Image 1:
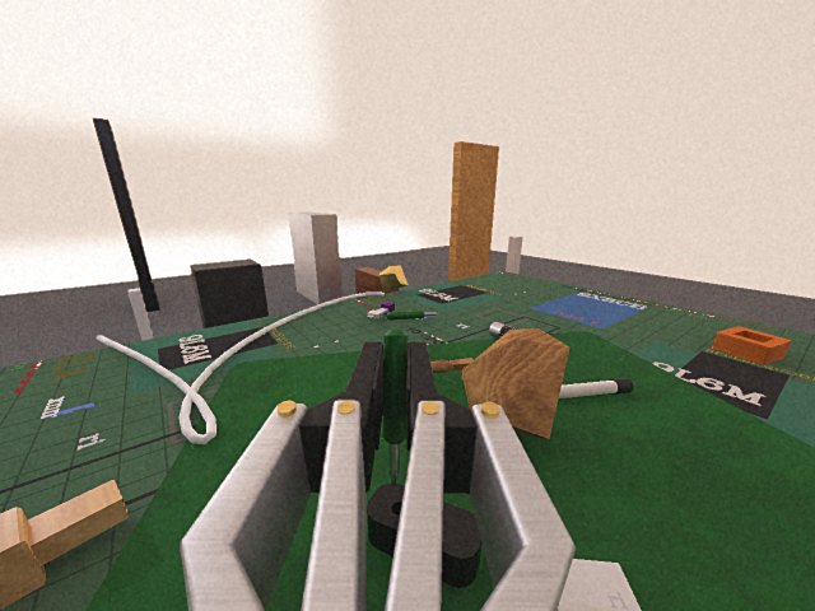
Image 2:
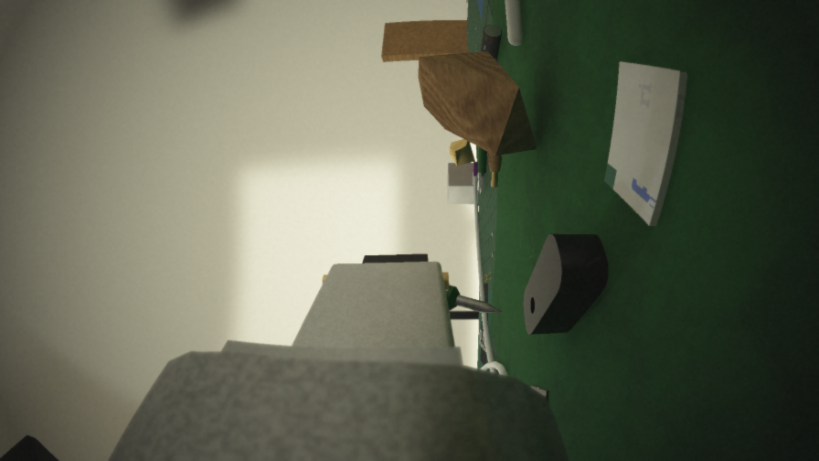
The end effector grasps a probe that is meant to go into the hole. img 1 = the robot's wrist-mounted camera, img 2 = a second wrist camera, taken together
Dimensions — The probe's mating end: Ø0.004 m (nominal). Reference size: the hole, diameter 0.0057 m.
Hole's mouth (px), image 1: (398, 508)
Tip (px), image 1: (393, 487)
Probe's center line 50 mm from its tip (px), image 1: (395, 349)
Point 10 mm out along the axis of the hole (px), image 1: (398, 488)
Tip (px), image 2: (501, 311)
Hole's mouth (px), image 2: (532, 305)
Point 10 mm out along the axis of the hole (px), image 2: (504, 306)
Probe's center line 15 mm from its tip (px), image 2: (460, 300)
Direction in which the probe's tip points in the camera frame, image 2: [0.87, 0.18, -0.45]
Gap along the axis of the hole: 11.2 mm
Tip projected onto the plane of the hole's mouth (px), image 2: (532, 311)
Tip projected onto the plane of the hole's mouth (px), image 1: (394, 510)
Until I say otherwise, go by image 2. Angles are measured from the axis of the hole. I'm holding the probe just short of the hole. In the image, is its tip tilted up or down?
Down
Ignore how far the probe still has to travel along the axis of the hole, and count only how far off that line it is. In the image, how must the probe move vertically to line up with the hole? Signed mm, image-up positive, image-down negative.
+1.9 mm
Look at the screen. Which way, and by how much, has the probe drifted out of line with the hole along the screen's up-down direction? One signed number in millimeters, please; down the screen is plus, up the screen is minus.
+1.9 mm
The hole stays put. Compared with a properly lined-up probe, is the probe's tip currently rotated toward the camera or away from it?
The tip is rotated 18° toward the camera.
